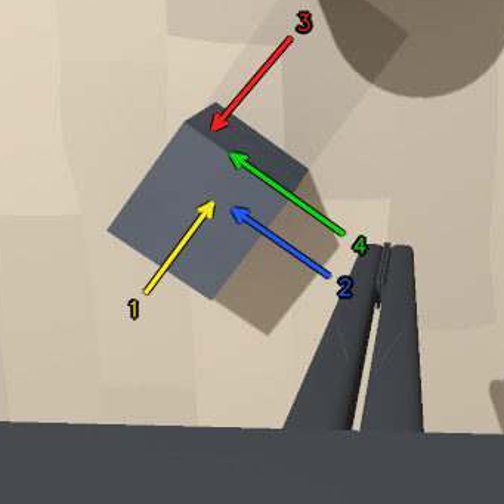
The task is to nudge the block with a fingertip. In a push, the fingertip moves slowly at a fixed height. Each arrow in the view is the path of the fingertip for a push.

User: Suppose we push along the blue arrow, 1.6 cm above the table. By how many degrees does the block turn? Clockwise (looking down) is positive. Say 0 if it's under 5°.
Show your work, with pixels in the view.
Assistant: The push goes from (328, 275) to (234, 210).
In the view, it goes mostly left.
The center of mass is at (213, 198).
The push's line passes through the center of mass.
Pushing left, through the center of mass, slides it with almost no turn.
Answer: 0
